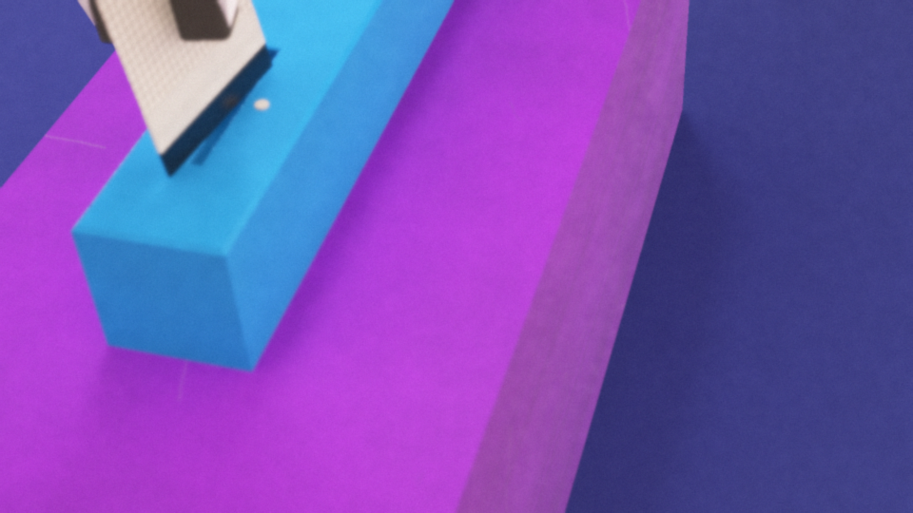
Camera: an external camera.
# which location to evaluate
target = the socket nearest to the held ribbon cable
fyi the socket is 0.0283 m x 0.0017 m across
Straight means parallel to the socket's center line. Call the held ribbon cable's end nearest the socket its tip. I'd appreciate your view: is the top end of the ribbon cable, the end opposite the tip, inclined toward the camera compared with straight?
No

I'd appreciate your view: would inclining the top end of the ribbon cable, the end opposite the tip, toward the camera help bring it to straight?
Yes

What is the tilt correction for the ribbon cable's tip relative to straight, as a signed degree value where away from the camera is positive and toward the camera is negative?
+4.4°

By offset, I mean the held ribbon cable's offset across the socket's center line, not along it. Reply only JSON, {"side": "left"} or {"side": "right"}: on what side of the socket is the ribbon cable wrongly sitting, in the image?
{"side": "left"}

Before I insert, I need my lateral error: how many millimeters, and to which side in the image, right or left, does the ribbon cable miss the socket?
2.3 mm, left

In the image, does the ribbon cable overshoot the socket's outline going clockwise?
Yes.

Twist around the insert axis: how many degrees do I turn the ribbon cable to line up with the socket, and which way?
8.3°, counterclockwise

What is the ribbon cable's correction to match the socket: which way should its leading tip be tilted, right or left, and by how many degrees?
Left, 7.2 degrees

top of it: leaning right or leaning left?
left

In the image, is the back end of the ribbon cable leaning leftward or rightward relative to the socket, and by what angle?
Leftward, 7.2°

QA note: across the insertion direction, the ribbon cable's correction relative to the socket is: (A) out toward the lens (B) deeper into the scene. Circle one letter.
B

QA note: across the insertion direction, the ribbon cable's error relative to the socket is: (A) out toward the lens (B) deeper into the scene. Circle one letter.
A

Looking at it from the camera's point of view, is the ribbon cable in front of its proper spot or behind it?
front
